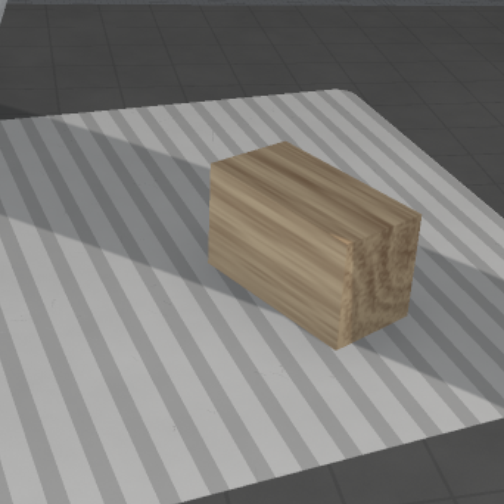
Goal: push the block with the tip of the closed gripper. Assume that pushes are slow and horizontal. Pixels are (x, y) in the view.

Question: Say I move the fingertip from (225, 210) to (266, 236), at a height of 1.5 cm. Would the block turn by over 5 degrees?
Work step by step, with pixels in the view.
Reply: In the view, it goes mostly right.
The center of mass is at (309, 239). Projected to the push's height, it's at (307, 264).
The push's line passes through the center of mass.
Pushing right, through the center of mass, slides it with almost no turn.
Answer: No
